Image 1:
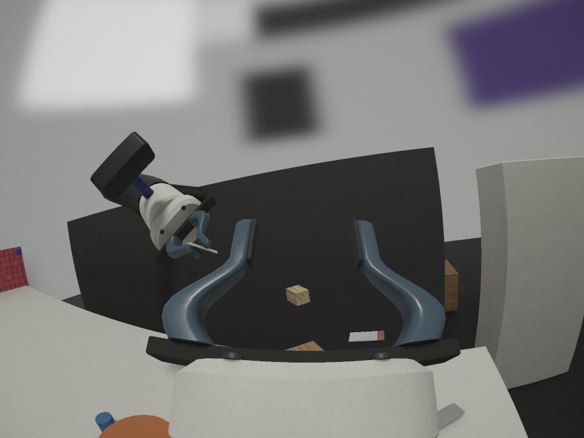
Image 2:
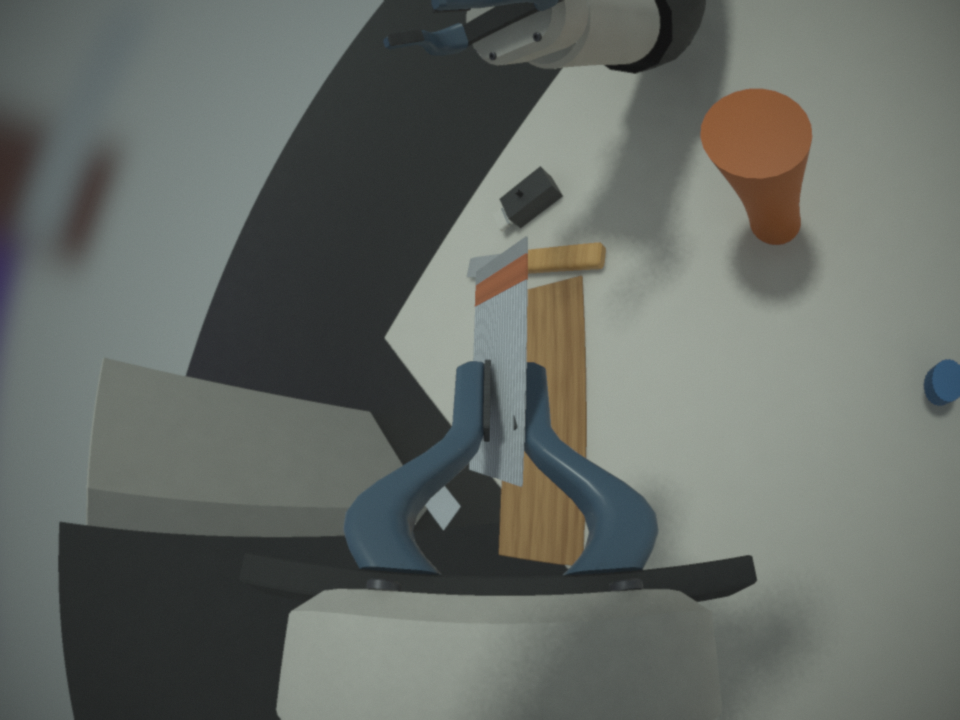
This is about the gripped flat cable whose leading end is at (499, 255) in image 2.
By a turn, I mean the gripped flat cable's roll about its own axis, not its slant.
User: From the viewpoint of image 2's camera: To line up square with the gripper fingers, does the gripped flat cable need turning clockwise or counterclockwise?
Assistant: counterclockwise
